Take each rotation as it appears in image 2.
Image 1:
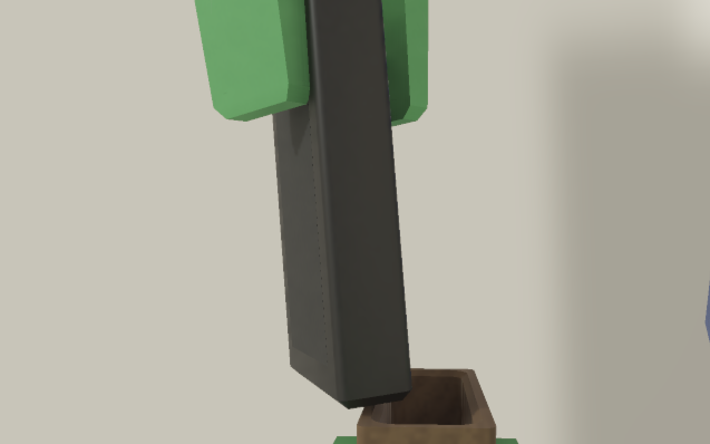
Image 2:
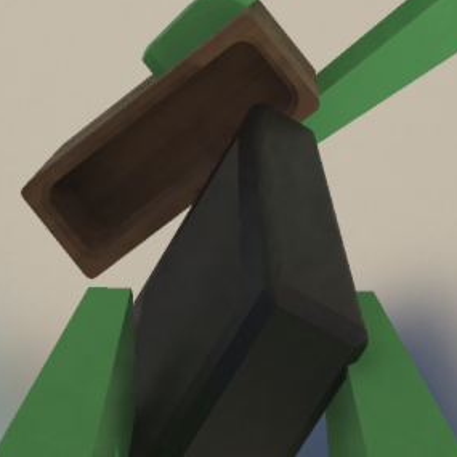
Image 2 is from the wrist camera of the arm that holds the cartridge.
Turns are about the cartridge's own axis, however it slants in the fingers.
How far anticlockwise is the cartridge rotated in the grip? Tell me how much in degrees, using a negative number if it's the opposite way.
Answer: -30

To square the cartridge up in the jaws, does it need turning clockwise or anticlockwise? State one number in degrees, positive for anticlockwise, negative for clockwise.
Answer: 30
